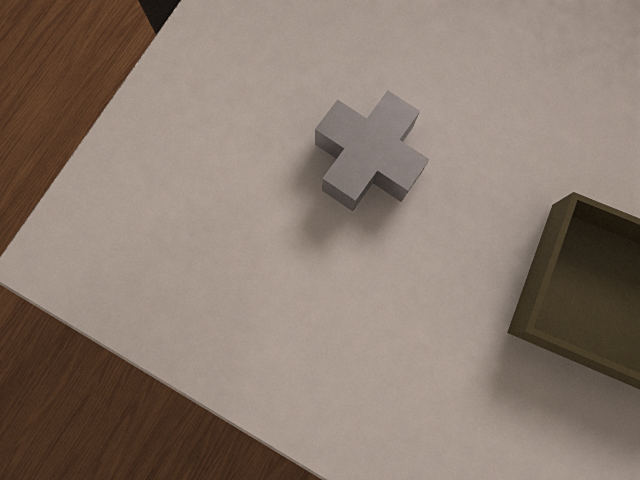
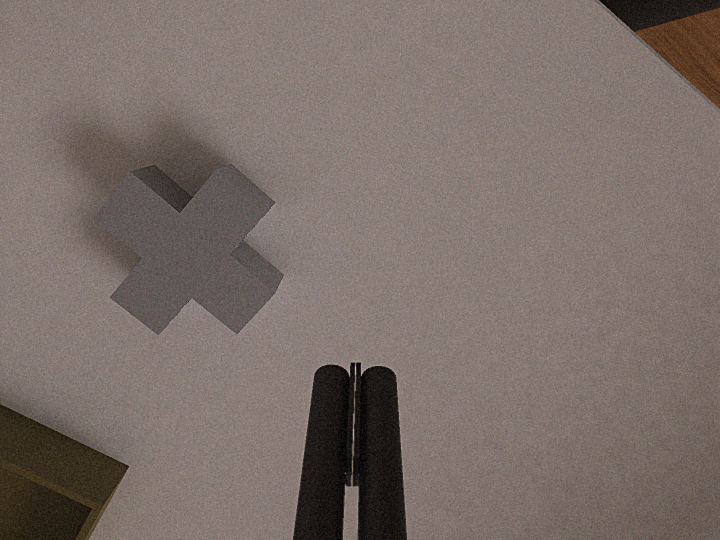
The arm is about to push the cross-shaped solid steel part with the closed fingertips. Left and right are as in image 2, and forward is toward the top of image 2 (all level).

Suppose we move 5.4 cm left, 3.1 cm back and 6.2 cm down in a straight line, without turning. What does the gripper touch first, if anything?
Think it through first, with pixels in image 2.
Path of the gripper's tip: (355, 375) to (218, 371)
Height above the table: 12.1 cm to 6.0 cm
Nothing is in the way.
Answer: Nothing
